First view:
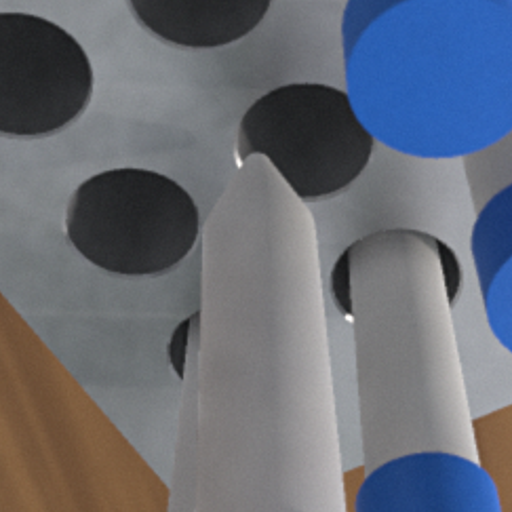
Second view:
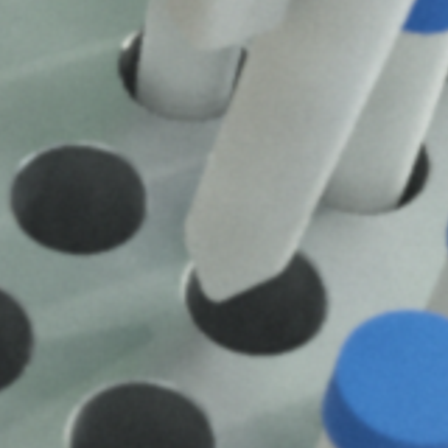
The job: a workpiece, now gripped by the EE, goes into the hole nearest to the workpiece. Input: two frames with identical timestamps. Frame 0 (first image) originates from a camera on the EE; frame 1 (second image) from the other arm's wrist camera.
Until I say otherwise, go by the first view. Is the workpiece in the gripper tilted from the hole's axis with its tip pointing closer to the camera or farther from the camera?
Closer
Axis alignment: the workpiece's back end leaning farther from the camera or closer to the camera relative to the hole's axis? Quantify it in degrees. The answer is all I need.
Farther, 3.9°
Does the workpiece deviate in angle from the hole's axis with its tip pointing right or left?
Left
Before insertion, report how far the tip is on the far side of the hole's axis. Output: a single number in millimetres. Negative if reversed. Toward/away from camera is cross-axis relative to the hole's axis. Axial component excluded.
-0.3
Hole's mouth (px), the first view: [304, 144]
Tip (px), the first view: [256, 163]
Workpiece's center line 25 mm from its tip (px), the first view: [267, 432]
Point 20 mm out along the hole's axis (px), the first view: [309, 318]
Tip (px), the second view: [216, 289]
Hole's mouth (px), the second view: [256, 294]
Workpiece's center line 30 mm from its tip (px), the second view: [312, 62]
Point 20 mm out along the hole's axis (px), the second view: [297, 148]
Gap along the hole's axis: 3.0 mm
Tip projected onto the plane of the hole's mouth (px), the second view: [211, 309]
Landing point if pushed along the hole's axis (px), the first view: [257, 141]
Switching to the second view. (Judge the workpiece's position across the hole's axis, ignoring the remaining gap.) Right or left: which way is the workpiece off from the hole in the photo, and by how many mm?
Left, 3.3 mm
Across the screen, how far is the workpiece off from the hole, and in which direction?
3.3 mm to the left
